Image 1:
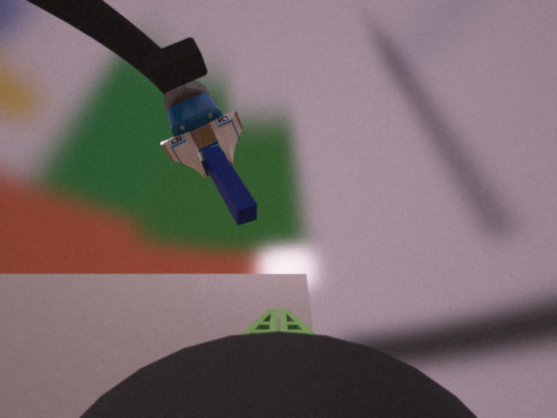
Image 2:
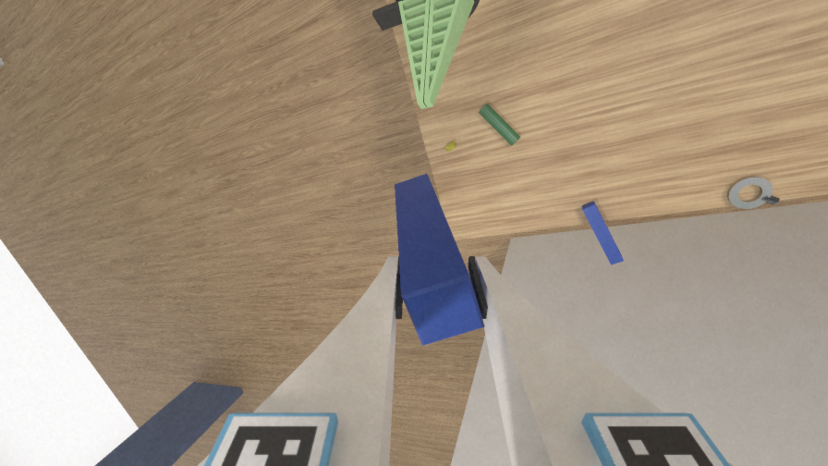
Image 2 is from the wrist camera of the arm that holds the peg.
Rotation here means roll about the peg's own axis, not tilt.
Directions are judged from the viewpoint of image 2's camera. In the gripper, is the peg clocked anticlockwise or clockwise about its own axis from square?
anticlockwise
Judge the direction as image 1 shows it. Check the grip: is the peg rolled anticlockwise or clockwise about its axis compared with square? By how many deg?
18° clockwise
